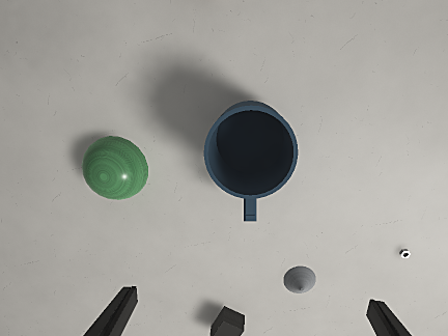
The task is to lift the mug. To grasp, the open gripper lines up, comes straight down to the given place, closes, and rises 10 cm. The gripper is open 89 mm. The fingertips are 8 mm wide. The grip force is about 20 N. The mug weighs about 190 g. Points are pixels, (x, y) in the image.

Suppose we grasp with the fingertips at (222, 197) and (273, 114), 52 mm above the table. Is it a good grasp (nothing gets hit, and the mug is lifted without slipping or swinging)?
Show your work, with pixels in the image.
Way in: a finger hits the mug at (273, 113).
Answer: No.
